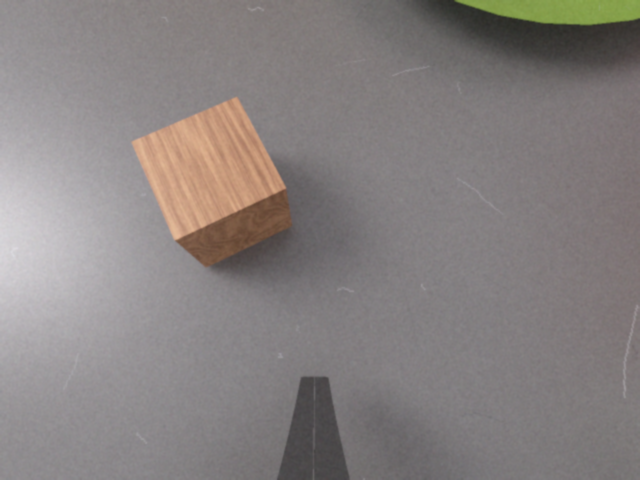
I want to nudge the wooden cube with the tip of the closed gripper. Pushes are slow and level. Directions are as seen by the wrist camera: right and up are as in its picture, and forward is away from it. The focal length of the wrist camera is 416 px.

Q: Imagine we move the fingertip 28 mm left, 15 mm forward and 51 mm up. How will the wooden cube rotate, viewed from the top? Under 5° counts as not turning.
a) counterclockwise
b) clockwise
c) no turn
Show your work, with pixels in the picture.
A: The push goes from [314, 382] to [233, 218].
In the picture, it goes mostly up.
The center of mass is at [220, 188].
The push's line passes through the center of mass.
Pushing up, through the center of mass, slides it with almost no turn.
Answer: c

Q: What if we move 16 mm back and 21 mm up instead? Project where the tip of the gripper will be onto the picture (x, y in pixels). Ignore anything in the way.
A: [313, 326]

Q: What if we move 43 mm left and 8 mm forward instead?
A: [183, 374]

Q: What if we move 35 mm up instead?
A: [314, 268]

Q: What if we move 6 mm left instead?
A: [294, 382]

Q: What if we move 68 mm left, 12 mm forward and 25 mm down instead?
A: [112, 444]
